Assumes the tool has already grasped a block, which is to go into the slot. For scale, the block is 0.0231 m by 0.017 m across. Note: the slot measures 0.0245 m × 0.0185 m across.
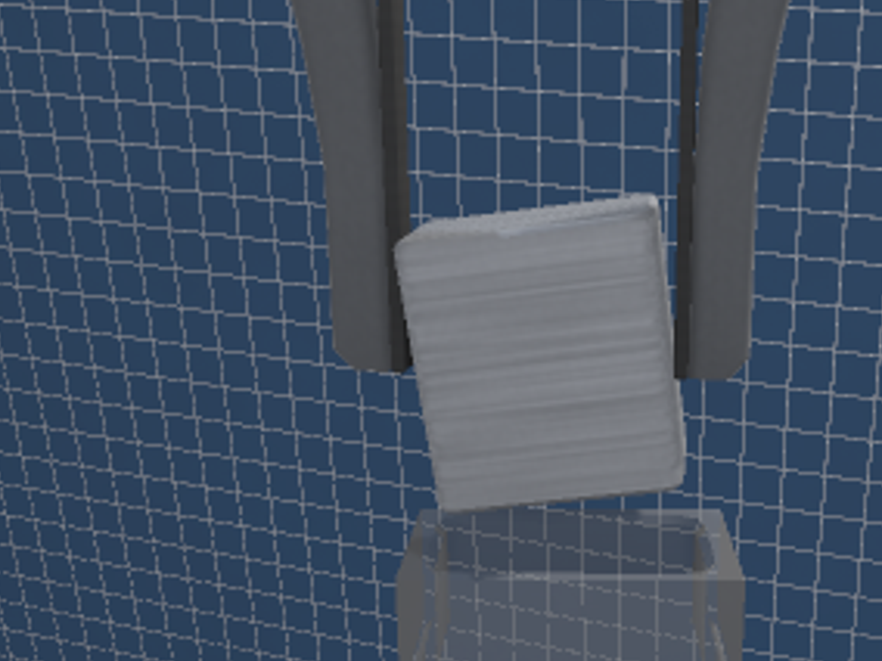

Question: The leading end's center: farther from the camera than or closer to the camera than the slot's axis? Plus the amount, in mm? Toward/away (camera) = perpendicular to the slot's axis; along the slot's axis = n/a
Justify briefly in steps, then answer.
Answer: Leading end at (568, 479), slot at (571, 541)
Gap along the axis ≈ 4.2 mm
Pushed straight in, it lands at (568, 521)
Its miss has a component of 20.7 px farther from the camera
Scale that way ≈ 2.8 px/mm
Offset = 20.7 / 2.8 = 7.4 mm
So: 7.4 mm farther

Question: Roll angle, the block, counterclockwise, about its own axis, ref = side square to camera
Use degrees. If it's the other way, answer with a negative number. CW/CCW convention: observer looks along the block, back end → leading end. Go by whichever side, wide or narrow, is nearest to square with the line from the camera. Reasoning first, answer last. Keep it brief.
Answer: Across its leading end, its midline runs from (457, 491) to (680, 467)
Square to the camera, that would run from (455, 495) to (679, 463)
So it's rolled about 7° clockwise
So: -7

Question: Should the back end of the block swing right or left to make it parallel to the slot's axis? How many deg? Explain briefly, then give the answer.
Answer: Leading end at (568, 479)
20 mm back along its center line: (537, 271)
If it were straight, that would be at (567, 269)
The difference has a component of 30.1 px left
At about 10.79 px/mm, that's 30.1 / 10.79 = 2.8 mm
Its back end leans asin(2.8 / 20) = 8° that way, so its leading end points right
So: 8° right

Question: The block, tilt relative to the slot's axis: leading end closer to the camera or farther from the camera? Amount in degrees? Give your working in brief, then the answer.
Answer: If it were straight, the block would be seen about 76° from end-on
It's seen about 75° from end-on
Its back end leans 76 - 75 = 1° closer to the camera, so its leading end points farther from the camera
So: 1° farther

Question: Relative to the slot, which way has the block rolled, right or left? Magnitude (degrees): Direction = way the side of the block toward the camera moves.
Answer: 5° left
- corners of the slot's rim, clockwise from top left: (447, 515), (694, 516), (709, 571), (431, 570)
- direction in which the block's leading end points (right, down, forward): [0.12, 0.92, 0.37]
